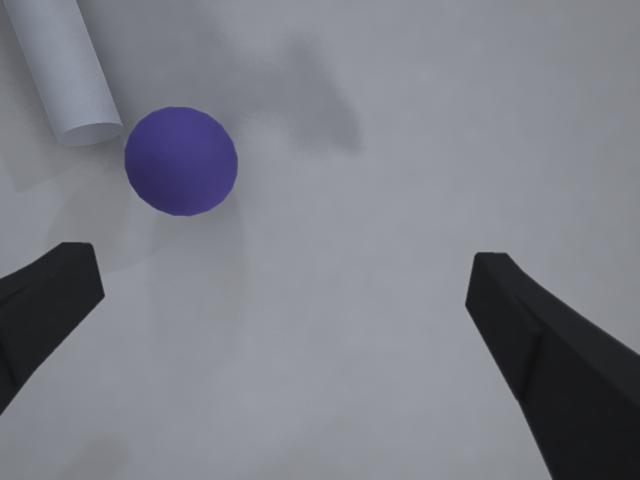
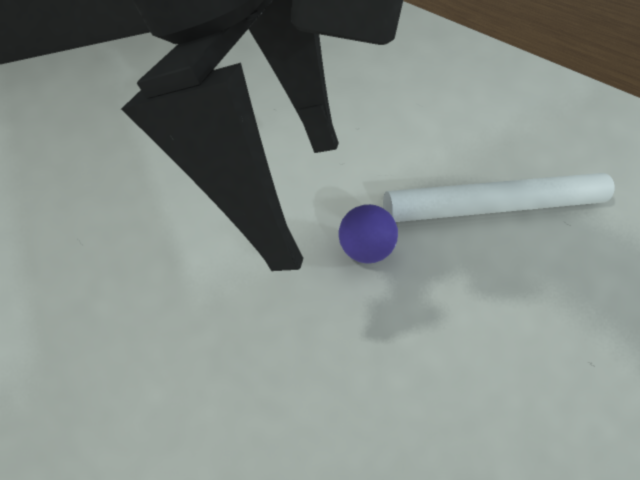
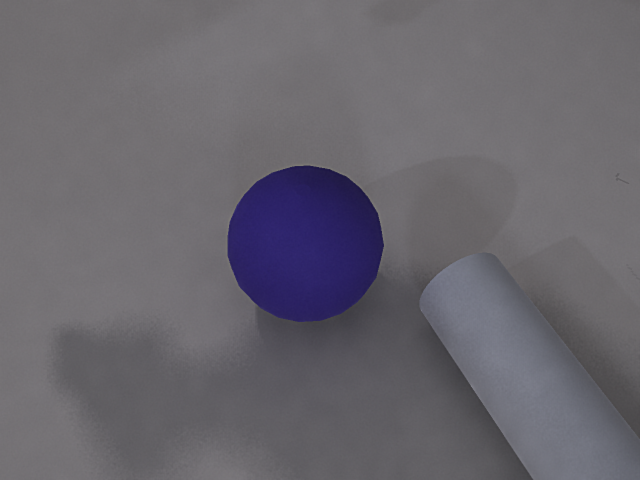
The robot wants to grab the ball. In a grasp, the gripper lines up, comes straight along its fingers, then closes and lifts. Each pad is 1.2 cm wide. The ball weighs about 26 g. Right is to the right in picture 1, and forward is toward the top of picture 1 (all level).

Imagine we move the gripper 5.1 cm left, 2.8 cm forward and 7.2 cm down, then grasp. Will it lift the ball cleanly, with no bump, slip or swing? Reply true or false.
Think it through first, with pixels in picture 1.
Open fingertips: (74, 178) and (285, 182)
Their height above the table: 2.0 cm
Way in: clear.
The fingers overlap it by 2.1 cm from their tips.
Width at the pads: 4.2 cm
Once gripped, the pads press on it head-on.
Weight: about 26 g
Center of mass: (183, 162)
The pads can hold that.
Answer: true

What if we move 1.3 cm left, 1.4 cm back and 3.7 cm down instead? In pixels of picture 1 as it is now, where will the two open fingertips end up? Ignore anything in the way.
(125, 294) and (389, 301)

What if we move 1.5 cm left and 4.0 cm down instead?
(122, 252) and (382, 259)

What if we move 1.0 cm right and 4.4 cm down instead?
(198, 251) and (452, 258)

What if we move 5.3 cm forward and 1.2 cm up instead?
(55, 16) and (494, 23)
